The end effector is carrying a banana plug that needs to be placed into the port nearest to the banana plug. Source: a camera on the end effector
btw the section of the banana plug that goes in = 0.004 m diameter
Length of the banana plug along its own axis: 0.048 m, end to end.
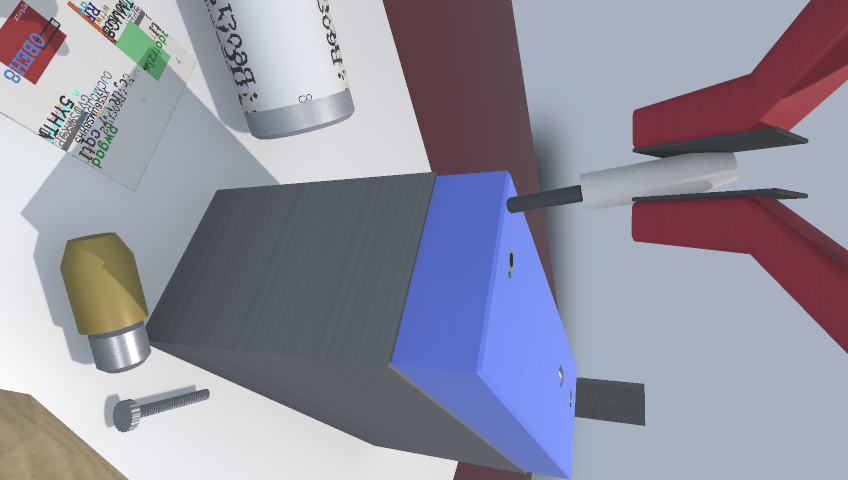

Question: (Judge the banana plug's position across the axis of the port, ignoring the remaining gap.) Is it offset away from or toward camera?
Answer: Toward

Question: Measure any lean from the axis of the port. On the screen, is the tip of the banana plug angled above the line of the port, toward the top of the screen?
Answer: No

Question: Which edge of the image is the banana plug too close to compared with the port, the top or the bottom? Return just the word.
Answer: top

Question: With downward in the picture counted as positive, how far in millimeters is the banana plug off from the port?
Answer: -15 mm
